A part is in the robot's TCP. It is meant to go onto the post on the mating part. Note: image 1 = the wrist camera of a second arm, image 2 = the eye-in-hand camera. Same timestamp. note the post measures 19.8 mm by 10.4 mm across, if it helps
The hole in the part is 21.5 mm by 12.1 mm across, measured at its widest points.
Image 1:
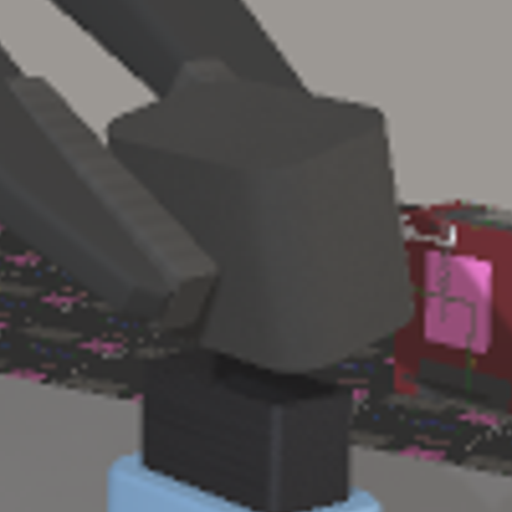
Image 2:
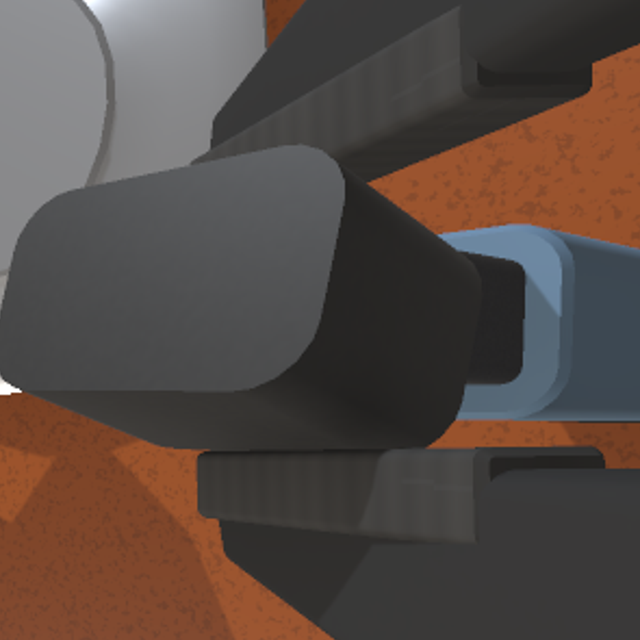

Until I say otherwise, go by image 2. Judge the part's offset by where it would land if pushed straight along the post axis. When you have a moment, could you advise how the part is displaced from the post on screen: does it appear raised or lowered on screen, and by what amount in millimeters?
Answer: Lowered, 3 mm

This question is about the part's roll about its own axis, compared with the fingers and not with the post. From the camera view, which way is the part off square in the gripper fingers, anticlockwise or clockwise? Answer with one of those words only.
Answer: clockwise

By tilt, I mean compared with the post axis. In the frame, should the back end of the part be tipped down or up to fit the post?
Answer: down
